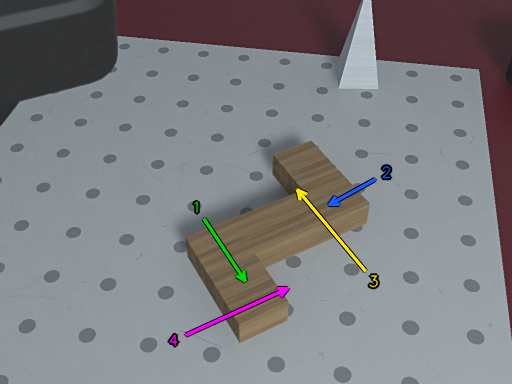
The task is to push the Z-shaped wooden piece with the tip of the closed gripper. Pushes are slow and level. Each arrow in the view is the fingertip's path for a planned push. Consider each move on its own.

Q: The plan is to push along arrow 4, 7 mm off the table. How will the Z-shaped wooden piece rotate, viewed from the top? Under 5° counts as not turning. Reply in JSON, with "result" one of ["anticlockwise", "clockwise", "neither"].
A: {"result": "anticlockwise"}

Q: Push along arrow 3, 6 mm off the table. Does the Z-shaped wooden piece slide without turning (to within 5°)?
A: No.
